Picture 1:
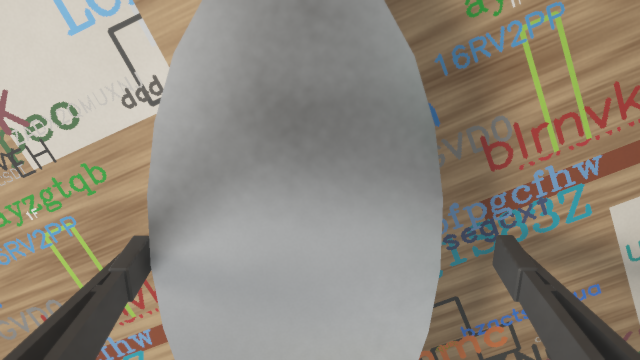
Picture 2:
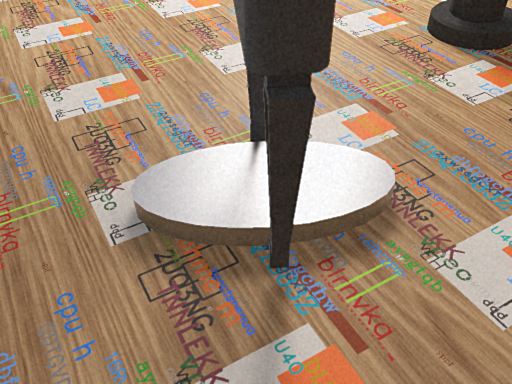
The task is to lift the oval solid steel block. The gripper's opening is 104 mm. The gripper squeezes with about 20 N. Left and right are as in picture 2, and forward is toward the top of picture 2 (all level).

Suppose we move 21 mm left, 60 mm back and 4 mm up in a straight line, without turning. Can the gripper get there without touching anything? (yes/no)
no
